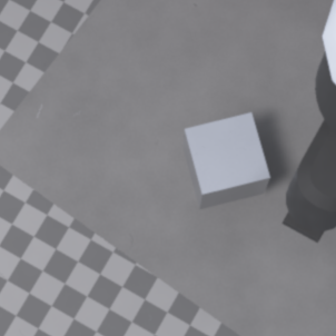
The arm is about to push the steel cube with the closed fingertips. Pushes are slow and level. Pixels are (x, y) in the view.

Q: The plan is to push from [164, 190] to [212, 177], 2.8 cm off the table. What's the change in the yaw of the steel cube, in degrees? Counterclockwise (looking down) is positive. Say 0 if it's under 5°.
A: 22
